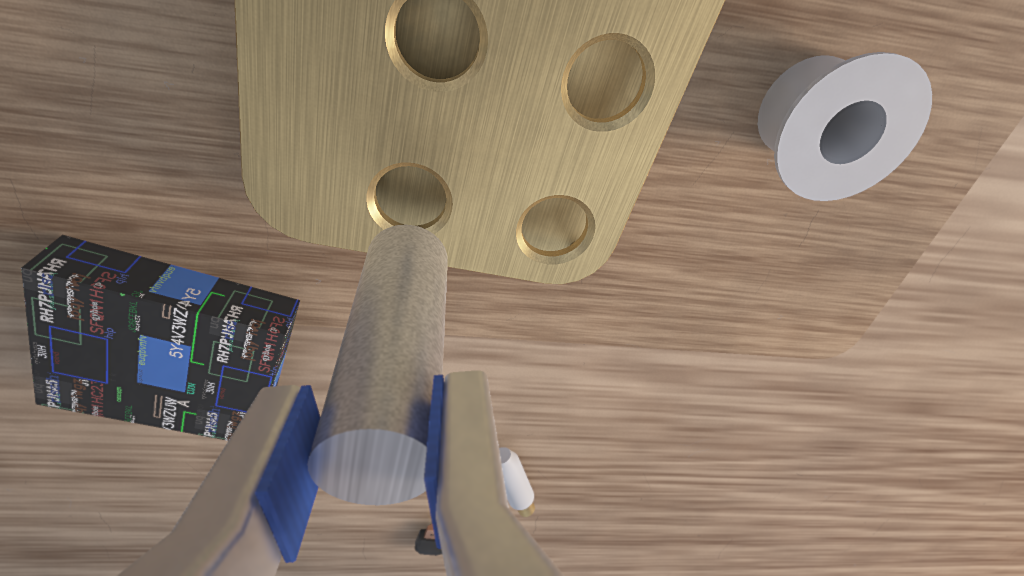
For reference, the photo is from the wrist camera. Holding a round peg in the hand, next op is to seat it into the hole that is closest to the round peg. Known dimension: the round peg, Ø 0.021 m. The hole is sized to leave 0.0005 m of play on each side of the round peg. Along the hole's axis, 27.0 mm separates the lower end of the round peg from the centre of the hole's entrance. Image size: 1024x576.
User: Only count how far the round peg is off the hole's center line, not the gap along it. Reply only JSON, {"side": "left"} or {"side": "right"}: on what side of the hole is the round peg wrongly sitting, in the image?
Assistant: {"side": "right"}
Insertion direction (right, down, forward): [-0.07, -0.59, 0.81]

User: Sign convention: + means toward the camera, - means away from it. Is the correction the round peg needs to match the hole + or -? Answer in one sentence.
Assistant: The correction is +.

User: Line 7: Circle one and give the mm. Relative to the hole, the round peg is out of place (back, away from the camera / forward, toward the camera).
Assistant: Back, away from the camera, 2.6 mm
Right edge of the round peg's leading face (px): (446, 266)

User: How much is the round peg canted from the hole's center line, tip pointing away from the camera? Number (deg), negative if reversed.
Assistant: 0
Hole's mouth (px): (410, 202)
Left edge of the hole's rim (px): (373, 195)
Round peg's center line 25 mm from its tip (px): (398, 319)
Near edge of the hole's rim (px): (415, 169)
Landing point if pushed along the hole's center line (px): (415, 211)
